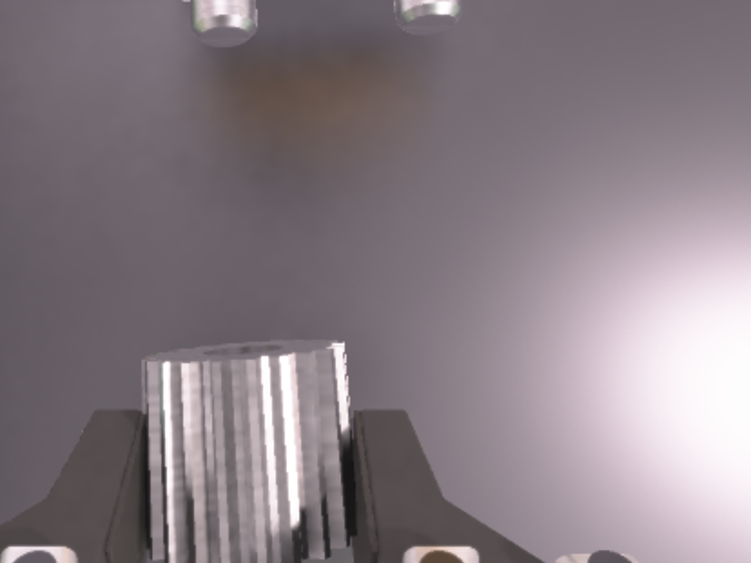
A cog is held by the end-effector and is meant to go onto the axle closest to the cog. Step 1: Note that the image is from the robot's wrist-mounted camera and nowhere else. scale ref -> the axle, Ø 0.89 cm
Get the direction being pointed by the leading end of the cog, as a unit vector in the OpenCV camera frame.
[-0.07, -0.97, 0.21]
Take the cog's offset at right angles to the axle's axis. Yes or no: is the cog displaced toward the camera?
No
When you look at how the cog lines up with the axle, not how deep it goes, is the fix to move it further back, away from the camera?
No
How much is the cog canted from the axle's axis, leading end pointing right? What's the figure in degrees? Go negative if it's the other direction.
0
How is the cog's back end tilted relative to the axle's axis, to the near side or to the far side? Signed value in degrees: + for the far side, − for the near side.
5
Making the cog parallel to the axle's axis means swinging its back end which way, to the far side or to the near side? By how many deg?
near side, 5°
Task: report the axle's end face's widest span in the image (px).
50 px
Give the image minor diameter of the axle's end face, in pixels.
21 px
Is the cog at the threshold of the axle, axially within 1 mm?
no
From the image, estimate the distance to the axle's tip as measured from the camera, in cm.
9.5 cm
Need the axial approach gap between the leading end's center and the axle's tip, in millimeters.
40.0 mm
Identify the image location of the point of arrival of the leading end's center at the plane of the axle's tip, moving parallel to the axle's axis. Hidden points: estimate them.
(229, 57)
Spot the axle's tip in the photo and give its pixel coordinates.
(224, 37)
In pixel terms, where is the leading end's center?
(243, 349)
